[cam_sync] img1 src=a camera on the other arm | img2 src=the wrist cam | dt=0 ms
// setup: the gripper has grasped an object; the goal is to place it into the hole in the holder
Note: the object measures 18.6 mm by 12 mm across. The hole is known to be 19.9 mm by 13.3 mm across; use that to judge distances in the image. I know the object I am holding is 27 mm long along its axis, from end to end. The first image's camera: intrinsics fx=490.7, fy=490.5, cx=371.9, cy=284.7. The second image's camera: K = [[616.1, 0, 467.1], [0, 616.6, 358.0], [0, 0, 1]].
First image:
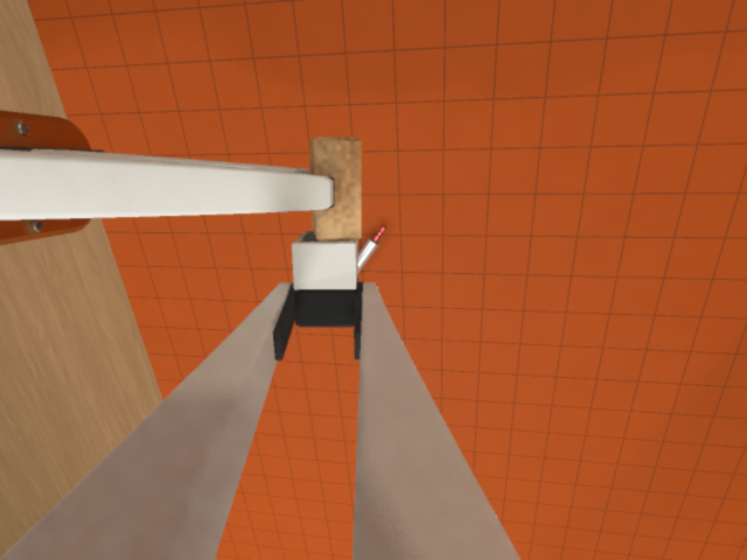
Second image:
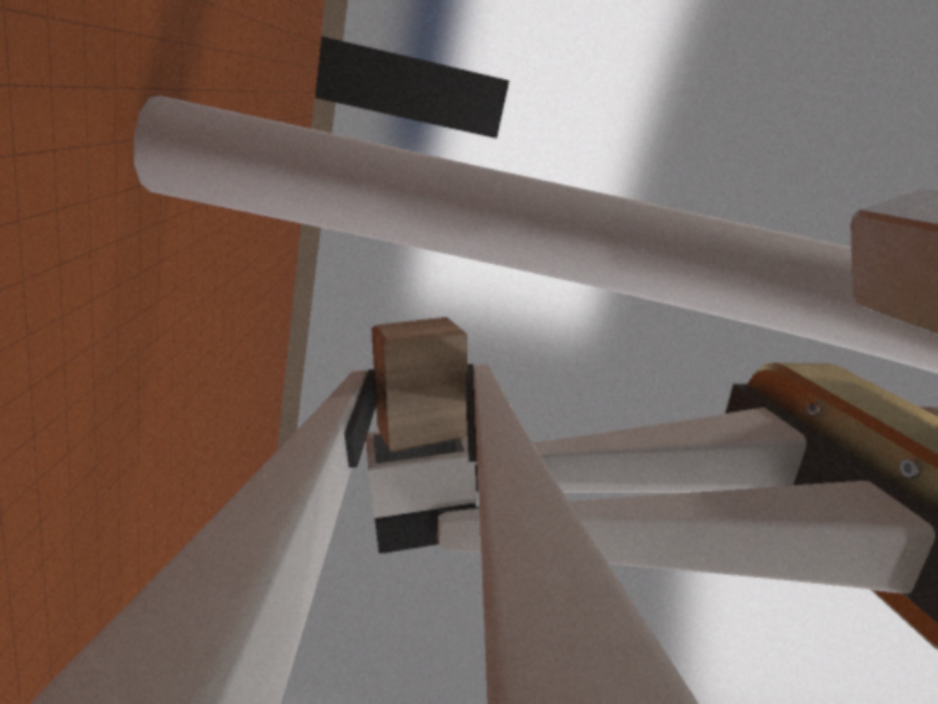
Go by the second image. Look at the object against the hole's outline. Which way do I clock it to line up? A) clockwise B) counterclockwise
A
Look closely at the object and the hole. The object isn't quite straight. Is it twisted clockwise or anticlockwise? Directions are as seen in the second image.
anticlockwise
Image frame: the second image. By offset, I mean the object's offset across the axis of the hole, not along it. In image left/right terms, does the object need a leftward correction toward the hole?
Yes
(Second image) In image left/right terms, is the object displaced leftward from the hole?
No
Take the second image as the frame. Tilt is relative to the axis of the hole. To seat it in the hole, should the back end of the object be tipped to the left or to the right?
left
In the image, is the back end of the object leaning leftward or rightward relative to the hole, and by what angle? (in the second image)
Rightward, 3°
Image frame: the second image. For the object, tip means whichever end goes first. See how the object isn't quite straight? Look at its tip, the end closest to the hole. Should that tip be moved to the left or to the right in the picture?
Right
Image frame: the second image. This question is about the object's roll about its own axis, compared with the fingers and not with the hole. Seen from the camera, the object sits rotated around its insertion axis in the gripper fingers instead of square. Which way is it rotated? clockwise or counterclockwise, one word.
counterclockwise
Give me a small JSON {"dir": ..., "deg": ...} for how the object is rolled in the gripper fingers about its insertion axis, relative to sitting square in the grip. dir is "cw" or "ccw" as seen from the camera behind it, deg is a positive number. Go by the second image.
{"dir": "ccw", "deg": 21}
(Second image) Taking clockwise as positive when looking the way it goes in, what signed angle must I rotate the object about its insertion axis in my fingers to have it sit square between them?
21°
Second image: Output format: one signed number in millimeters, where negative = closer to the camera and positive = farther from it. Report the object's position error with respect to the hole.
2
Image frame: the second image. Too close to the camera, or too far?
Too far.
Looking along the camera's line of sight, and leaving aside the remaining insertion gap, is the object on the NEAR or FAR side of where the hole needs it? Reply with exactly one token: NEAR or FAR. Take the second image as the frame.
FAR
